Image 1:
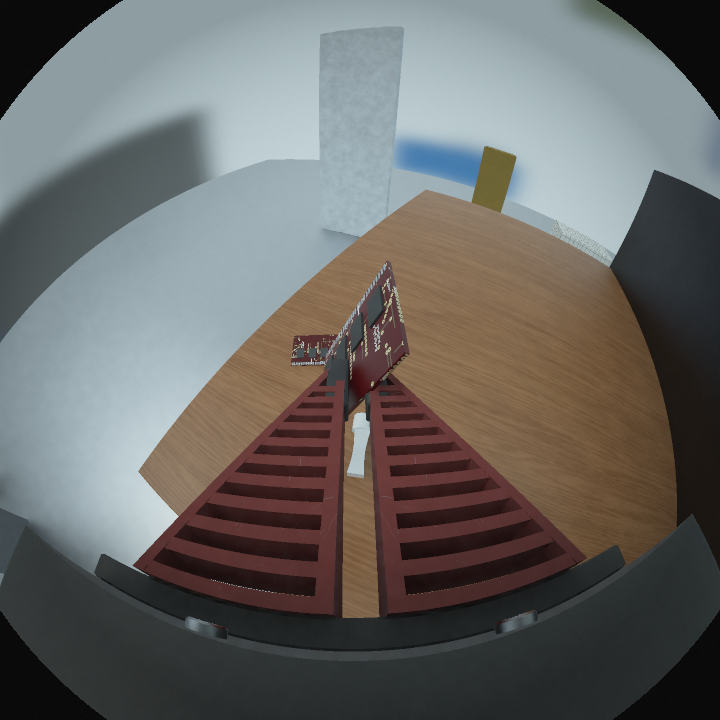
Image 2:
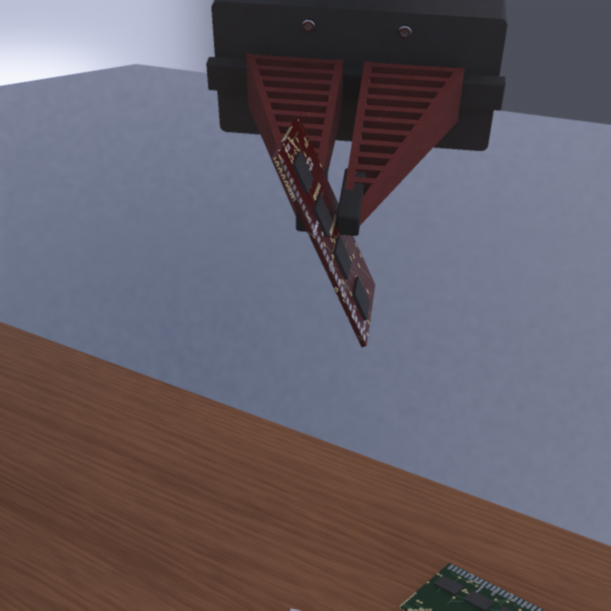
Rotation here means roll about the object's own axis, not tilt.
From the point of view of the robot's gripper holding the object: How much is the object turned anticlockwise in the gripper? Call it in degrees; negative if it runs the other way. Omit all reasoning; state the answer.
-27.2
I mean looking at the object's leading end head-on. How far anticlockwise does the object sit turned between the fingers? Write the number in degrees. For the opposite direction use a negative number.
27.2
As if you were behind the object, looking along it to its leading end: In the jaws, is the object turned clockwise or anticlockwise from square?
Clockwise
